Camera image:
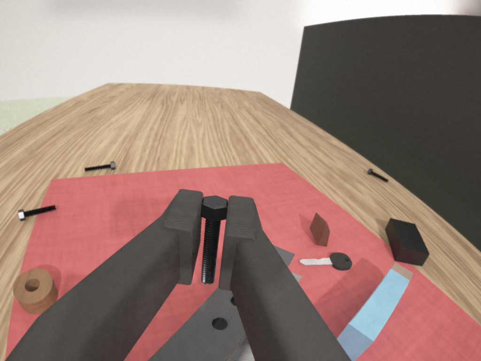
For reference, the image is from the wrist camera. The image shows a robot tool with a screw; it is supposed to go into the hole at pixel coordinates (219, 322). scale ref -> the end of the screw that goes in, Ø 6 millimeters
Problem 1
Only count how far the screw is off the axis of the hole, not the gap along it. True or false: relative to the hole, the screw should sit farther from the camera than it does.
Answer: False
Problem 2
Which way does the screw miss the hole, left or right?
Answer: left
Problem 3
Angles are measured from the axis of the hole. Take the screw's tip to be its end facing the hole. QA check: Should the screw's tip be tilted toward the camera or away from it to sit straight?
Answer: The tip should be tilted 5° away from the camera.
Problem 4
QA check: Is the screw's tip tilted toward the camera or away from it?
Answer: The tip is tilted 5° toward the camera.
